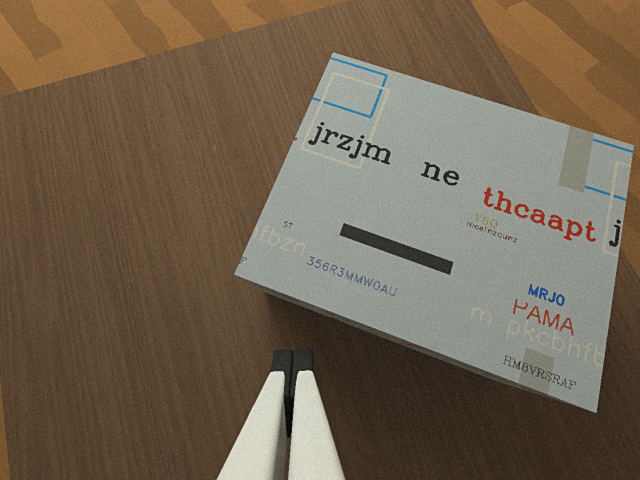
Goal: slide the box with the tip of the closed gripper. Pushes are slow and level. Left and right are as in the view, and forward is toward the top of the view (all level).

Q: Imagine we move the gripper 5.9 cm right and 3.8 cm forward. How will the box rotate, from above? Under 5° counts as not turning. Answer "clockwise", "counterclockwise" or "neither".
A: counterclockwise

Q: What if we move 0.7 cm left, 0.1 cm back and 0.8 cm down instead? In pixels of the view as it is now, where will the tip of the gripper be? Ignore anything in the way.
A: [278, 368]

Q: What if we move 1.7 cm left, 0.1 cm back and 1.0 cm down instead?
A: [256, 367]

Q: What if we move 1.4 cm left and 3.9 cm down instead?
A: [272, 358]

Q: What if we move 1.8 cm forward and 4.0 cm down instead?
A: [300, 321]
